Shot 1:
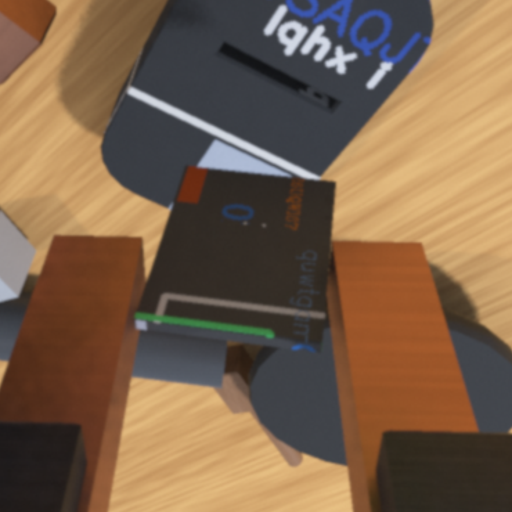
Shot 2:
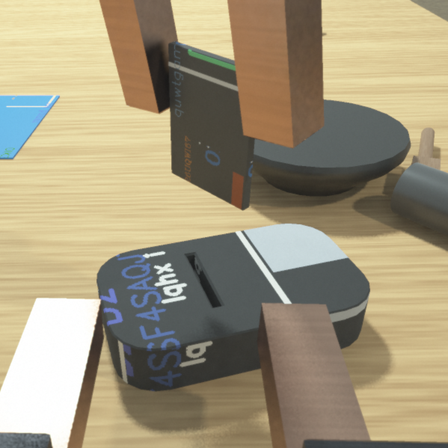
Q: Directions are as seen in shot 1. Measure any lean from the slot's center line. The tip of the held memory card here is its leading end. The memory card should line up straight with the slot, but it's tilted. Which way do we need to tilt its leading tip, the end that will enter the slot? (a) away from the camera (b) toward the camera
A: b
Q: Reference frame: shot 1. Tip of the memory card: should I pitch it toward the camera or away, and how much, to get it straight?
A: Toward, 1.9°
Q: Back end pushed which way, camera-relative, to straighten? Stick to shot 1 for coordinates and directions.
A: Away from the camera.
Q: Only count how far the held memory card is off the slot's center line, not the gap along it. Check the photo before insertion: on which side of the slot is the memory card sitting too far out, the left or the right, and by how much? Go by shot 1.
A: The left, 1.4 mm
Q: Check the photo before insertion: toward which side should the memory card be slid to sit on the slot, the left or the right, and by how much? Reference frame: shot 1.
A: The right, 1.4 mm
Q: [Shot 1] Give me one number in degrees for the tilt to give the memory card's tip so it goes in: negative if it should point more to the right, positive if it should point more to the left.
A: +3.5°
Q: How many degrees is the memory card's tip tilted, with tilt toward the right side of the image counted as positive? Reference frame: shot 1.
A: 3.5°
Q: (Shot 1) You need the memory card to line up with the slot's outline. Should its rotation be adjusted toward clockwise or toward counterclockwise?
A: It should be adjusted toward clockwise.
